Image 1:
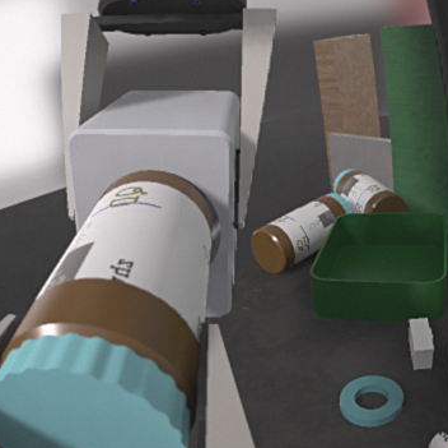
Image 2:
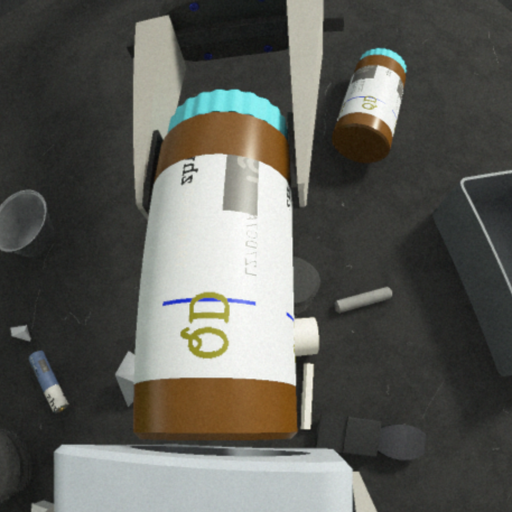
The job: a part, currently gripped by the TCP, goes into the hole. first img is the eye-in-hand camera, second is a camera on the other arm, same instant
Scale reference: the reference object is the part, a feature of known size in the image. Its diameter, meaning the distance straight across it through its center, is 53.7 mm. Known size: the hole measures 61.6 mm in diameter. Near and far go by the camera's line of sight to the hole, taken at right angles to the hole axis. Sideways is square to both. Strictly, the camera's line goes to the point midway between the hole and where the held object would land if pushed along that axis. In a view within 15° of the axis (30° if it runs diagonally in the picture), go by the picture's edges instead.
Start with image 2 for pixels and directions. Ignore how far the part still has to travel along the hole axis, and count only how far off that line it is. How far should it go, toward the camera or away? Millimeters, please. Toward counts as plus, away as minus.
-5.8 mm
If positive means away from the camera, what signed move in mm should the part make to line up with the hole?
+5.8 mm
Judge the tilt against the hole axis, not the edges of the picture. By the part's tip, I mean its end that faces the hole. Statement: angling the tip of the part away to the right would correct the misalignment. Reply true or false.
false
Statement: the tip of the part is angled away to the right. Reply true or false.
true
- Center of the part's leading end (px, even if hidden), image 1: (154, 223)
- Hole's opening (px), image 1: (156, 231)
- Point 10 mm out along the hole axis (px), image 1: (152, 241)
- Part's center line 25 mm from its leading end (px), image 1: (145, 249)
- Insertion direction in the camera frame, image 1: [0.07, -0.33, 0.94]
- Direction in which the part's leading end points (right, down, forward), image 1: [0.03, -0.33, 0.94]
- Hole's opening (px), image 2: (220, 451)
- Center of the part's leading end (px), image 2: (215, 439)
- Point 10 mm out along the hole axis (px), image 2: (220, 421)
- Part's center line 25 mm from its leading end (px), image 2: (214, 364)
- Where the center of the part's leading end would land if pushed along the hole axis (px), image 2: (215, 451)
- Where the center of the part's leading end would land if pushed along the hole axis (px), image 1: (156, 220)
